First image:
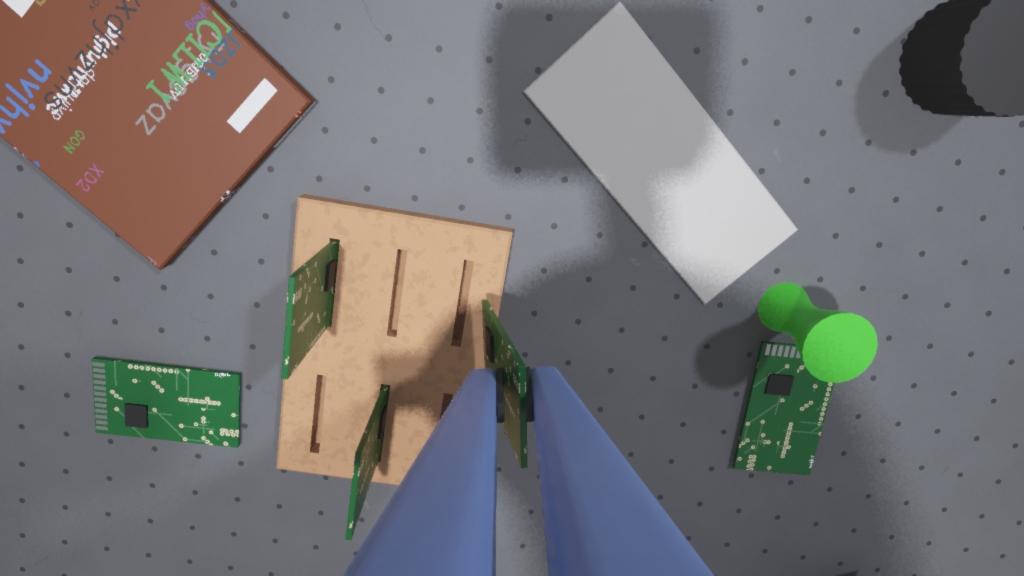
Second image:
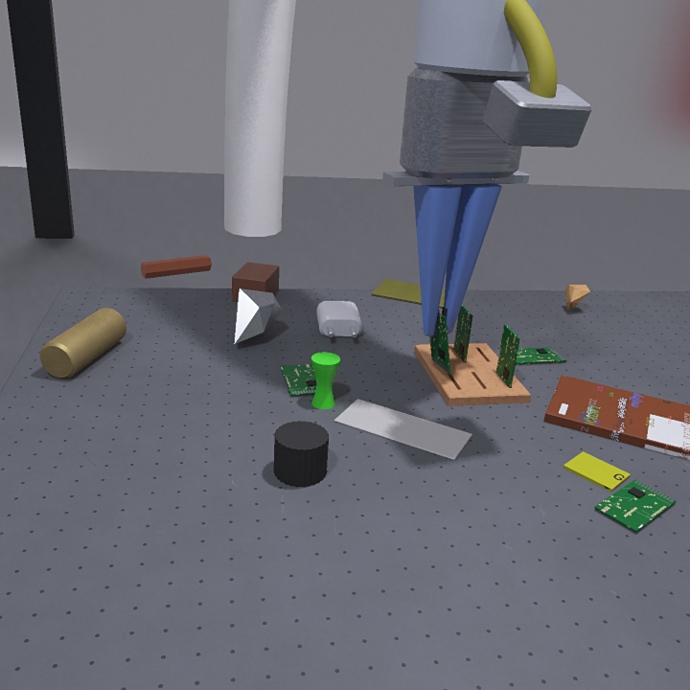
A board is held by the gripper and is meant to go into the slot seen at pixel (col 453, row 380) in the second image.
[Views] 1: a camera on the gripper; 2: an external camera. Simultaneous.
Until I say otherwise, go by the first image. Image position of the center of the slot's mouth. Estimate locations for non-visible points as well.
(462, 304)
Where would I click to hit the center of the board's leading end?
(486, 341)
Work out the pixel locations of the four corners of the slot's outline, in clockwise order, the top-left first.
(464, 259), (474, 261), (460, 347), (451, 345)
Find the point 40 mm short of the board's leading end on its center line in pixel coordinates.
(518, 408)
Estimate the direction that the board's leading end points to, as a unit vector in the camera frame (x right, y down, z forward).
[-0.22, -0.31, 0.93]
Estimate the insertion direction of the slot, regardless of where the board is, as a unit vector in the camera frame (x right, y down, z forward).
[-0.02, -0.28, 0.96]
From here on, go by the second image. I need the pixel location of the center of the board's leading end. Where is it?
(441, 366)
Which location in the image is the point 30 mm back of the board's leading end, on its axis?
(437, 330)
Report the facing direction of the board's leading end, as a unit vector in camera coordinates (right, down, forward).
[0.14, 0.88, 0.45]
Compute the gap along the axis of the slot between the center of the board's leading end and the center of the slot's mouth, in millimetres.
8.4 mm
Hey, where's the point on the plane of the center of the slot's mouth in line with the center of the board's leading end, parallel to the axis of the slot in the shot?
(439, 376)
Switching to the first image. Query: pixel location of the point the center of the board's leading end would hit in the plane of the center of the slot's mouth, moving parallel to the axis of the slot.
(486, 331)
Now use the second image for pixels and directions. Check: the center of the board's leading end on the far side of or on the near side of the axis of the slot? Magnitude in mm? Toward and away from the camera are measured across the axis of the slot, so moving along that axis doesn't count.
far side, 3.7 mm
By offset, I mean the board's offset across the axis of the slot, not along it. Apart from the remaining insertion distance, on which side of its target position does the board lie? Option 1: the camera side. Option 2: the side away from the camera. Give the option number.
2
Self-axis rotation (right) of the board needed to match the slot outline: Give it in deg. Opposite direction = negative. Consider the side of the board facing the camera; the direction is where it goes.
-11
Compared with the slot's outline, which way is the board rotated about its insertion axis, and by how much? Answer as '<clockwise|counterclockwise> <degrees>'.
counterclockwise 11
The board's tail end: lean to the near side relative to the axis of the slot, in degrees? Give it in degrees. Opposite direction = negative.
5
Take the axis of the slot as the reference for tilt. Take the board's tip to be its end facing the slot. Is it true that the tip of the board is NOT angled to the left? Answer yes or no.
yes
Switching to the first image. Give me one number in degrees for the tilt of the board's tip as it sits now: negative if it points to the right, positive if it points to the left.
+12°
